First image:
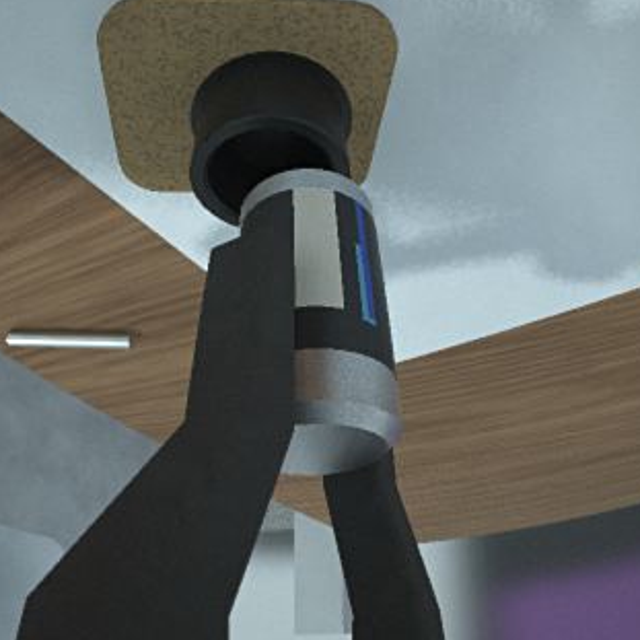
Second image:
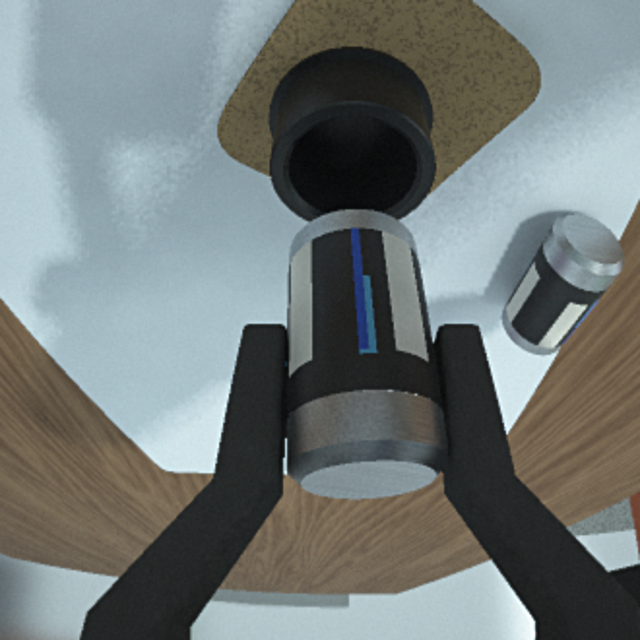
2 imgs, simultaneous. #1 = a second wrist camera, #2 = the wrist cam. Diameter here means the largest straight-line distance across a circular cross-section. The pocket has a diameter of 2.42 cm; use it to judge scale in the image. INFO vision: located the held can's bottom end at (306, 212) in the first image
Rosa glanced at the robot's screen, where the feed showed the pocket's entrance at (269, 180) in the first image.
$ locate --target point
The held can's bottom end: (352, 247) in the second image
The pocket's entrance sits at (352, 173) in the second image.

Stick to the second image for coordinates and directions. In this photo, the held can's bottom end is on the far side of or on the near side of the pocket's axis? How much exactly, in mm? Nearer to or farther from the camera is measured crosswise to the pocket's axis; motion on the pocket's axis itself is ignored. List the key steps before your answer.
The second image: leading end at (352, 247), pocket at (352, 173)
The first image: leading end at (306, 212), pocket at (269, 180)
Let g be the gap along the axis, d the offset away from the second image's camera, and s the offset to the right in the second image
s ≈ -0.5 mm
In the second image it looks 13.4 mm out along the axis: 0.61 g + 0.79 d = 13.4
In the first image it looks 5.3 mm out along the axis: 0.68 g - 0.42 d - 0.6 s = 5.3
Solving: g = 12.1 mm, d = 7.6 mm
So: 7.6 mm to the far side
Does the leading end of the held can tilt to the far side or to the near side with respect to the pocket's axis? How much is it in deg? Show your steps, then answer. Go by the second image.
Leading end at (352, 247)
30 mm back along its center line: (363, 397)
If it were straight, that would be at (355, 395)
The difference has a component of 2.1 px to the far side
At about 3.08 px/mm, that's 2.1 / 3.08 = 0.7 mm
Its rear end leans asin(0.7 / 30) = 1° that way, so its leading end points to the near side
So: 1 degree to the near side
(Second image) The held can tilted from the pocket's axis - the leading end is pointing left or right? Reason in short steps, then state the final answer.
Leading end at (352, 247)
30 mm back along its center line: (363, 397)
If it were straight, that would be at (355, 395)
The difference has a component of 7.6 px right
At about 6.78 px/mm, that's 7.6 / 6.78 = 1.1 mm
Its rear end leans asin(1.1 / 30) = 2° that way, so its leading end points left
So: left
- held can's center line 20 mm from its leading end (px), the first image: (310, 305)
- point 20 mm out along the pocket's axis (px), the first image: (267, 261)
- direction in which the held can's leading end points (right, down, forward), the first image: [0.00, -0.83, 0.56]
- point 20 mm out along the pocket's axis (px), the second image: (355, 249)
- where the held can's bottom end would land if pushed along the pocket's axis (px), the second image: (351, 204)
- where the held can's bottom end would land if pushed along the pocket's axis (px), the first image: (304, 166)
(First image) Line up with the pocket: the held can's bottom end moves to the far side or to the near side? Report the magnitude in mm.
3.7 mm to the far side
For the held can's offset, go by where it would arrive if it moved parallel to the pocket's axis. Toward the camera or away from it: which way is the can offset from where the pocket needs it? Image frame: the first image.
Toward
